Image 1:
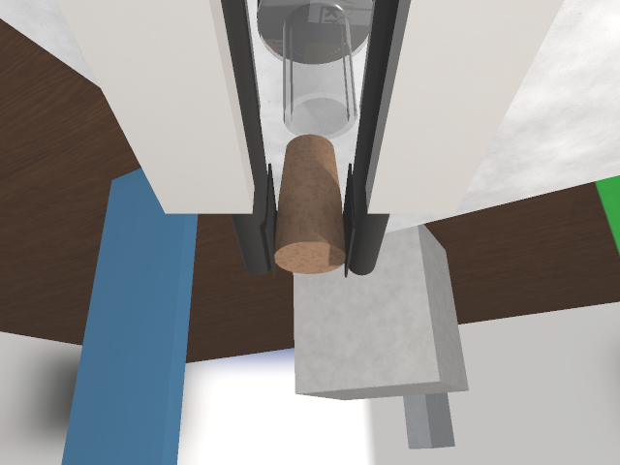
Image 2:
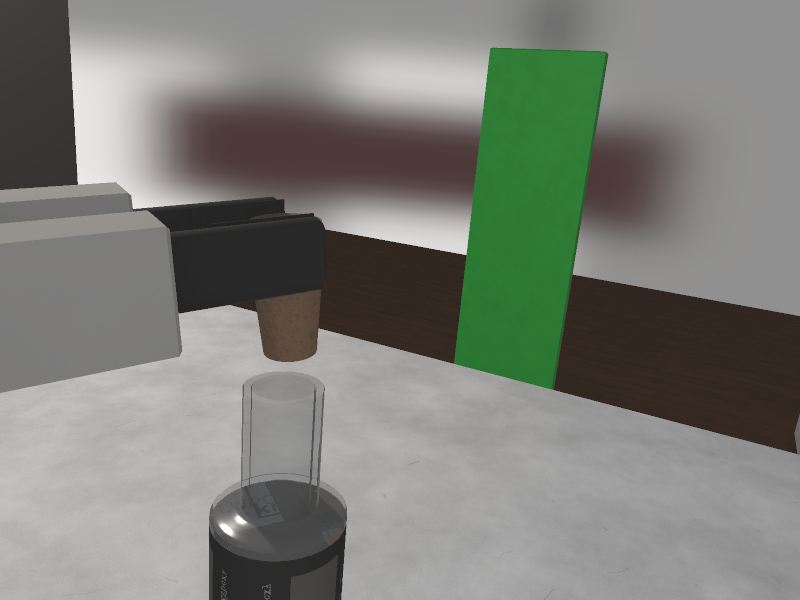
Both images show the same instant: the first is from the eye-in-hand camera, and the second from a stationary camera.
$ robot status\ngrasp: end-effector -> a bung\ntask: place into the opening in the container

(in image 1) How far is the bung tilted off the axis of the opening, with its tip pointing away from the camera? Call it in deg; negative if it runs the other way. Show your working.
If it were straight, the bung would be seen about 55° from end-on
It's seen about 50° from end-on
Its tail end leans 55 - 50 = 5° closer to the camera, so its tip points farther from the camera
Final answer: 5
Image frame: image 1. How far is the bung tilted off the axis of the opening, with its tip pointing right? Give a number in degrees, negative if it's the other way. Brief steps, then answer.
Tip at [310, 150]
30 mm back along its center line: [310, 224]
If it were straight, that would be at [312, 228]
The difference has a component of 2.4 px left
At about 3.12 px/mm, that's 2.4 / 3.12 = 0.8 mm
Its tail end leans asin(0.8 / 30) = 2° that way, so its tip points right
Final answer: 2
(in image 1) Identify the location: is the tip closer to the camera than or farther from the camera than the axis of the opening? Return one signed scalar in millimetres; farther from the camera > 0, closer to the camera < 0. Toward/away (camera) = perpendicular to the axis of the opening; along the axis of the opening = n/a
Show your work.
Image 1: tip at [310, 150], opening at [320, 118]
Image 2: tip at [290, 350], opening at [284, 386]
Let g be the gap along the axis, d the offset away from image 1's camera, and s the offset to the right in image 1
s ≈ -4.1 mm
In image 1 it looks 11.0 mm out along the axis: 0.78 g + 0.63 d + 0.01 s = 11.0
In image 2 it looks 1.5 mm across the axis (right is positive): 0.9 d - 0.43 s = 1.5
Solving: g = 14.4 mm, d = -0.3 mm
Final answer: -0.3
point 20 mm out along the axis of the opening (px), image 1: [322, 164]
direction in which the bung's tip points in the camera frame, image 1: [0.00, -0.87, 0.50]
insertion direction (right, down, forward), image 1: [-0.03, -0.91, 0.42]
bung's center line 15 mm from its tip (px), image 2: [288, 306]
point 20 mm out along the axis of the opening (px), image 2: [286, 330]
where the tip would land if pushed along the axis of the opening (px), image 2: [288, 391]
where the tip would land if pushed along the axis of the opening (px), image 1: [308, 118]
